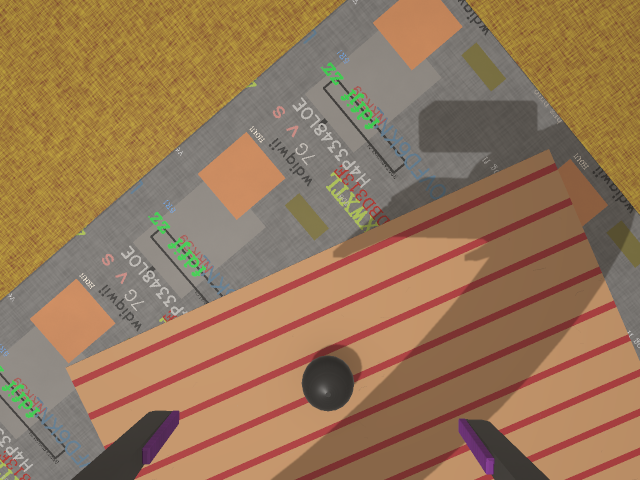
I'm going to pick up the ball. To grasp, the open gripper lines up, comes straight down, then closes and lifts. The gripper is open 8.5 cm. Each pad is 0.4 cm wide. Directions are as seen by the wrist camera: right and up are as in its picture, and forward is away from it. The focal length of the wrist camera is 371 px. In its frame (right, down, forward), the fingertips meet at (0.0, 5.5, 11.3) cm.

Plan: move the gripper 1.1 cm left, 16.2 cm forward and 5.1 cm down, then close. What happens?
It's held firmly, and lifts cleanly.

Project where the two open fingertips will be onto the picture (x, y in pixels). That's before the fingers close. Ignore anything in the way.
(246, 382) and (361, 385)

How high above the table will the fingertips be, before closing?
1.9 cm
